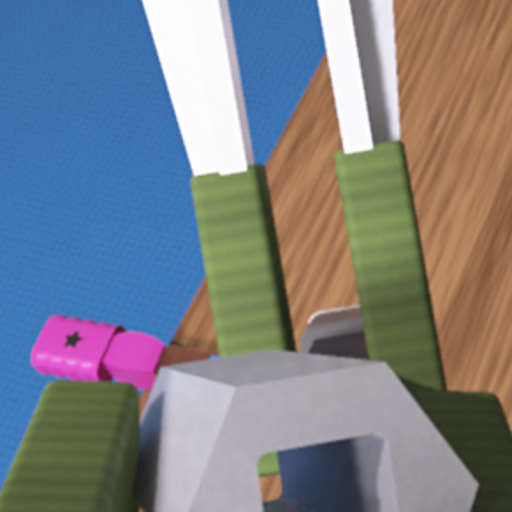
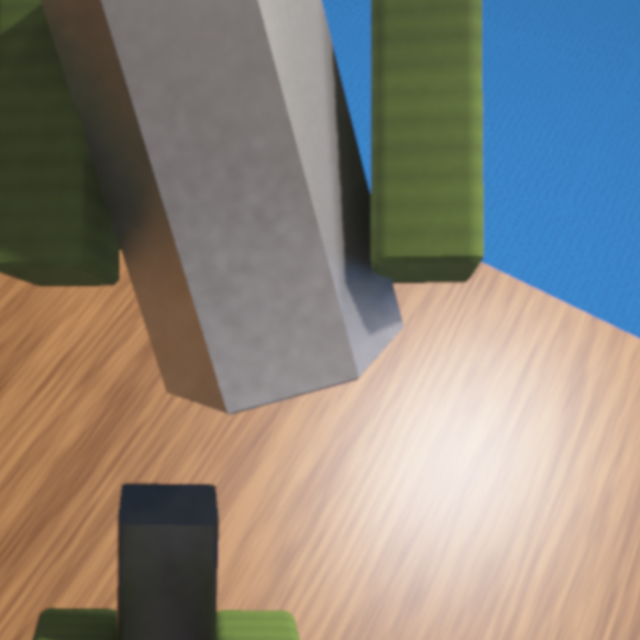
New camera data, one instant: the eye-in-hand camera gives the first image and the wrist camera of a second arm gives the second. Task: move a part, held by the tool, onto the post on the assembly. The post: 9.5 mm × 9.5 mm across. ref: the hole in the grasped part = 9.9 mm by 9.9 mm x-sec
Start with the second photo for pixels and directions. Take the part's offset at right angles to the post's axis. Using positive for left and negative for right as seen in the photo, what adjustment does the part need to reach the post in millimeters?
+10.6 mm

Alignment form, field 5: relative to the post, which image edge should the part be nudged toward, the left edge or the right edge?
Left edge

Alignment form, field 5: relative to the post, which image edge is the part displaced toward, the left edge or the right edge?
Right edge

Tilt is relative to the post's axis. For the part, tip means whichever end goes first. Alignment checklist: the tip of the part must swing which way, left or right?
left

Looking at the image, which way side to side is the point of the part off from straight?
Right

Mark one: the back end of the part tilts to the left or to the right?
left
